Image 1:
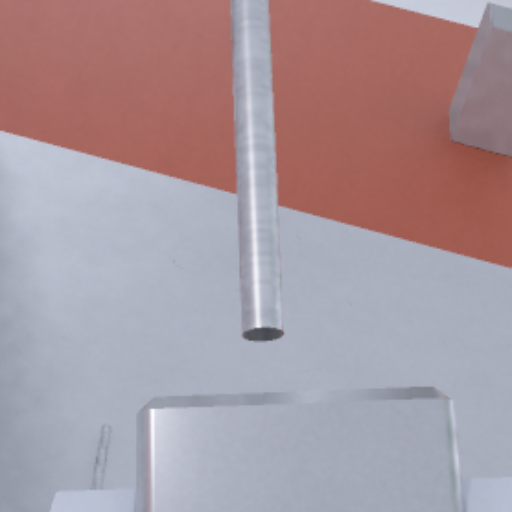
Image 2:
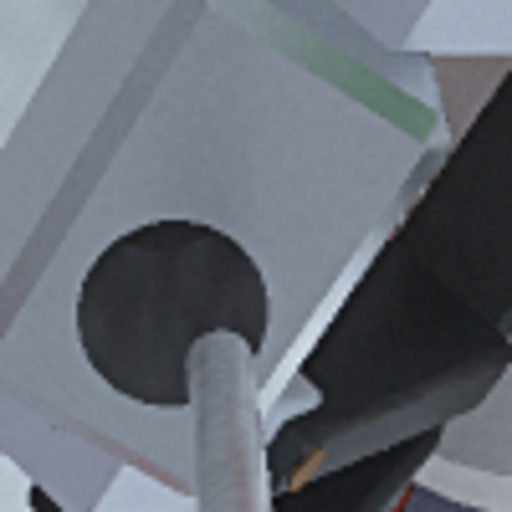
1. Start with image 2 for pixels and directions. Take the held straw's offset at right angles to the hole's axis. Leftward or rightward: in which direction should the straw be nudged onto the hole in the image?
Leftward
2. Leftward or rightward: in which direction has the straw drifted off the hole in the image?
Rightward
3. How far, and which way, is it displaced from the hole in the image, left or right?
3.0 mm right
